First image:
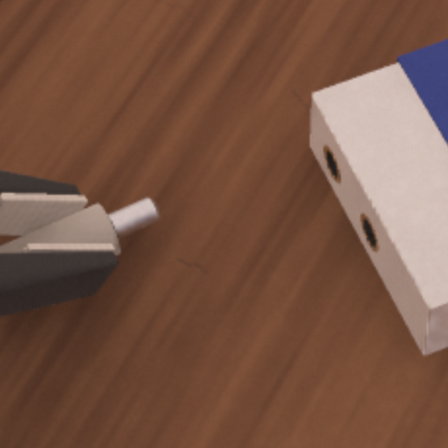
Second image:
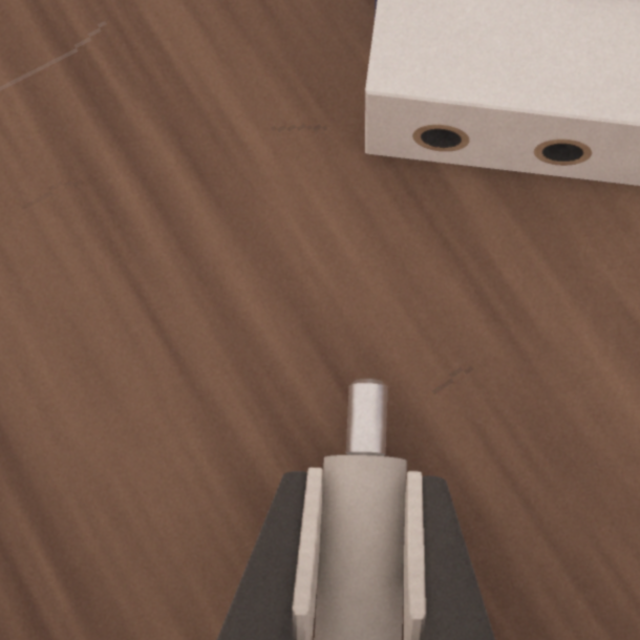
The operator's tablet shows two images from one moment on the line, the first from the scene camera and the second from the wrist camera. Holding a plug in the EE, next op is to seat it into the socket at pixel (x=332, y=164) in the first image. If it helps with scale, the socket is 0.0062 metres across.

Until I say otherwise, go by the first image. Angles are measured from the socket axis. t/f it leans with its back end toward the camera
true

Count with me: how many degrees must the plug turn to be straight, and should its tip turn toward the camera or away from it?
2 degrees, toward the camera.

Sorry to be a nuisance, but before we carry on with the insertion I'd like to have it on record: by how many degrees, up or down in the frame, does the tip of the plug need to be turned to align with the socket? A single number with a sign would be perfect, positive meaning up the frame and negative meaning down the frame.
-4°

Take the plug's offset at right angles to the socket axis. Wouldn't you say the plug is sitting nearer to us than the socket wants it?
No

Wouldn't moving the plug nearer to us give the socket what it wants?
Yes

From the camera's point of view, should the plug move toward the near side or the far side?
Toward the near side.

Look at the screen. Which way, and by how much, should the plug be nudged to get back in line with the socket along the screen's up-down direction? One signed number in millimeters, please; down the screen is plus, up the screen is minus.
+4 mm

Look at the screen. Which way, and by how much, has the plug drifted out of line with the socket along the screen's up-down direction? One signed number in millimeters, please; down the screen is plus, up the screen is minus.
-4 mm

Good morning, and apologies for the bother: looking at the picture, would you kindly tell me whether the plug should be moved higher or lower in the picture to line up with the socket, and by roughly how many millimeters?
Lower, by 4 mm
